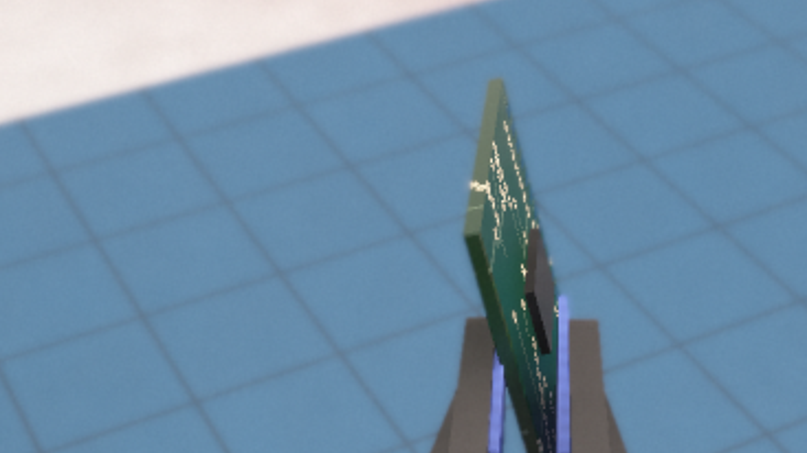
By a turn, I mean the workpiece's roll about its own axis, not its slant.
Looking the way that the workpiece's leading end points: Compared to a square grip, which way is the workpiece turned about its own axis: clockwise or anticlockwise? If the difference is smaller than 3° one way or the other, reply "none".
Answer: Anticlockwise
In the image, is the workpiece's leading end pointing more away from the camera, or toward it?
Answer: Away
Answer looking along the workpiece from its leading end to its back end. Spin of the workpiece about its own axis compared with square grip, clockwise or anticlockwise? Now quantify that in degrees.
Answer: 15° clockwise
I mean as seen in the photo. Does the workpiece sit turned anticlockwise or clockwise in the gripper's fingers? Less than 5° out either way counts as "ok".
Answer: Anticlockwise
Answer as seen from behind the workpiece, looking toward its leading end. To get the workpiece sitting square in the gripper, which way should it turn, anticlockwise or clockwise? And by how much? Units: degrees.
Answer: 15° clockwise
